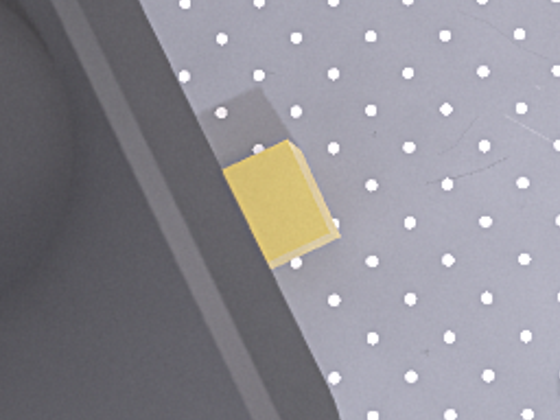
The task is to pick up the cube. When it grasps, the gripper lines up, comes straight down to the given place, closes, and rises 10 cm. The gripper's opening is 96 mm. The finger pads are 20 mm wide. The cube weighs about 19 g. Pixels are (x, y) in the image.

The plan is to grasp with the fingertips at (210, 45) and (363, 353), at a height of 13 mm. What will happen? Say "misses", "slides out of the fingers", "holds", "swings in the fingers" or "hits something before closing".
holds
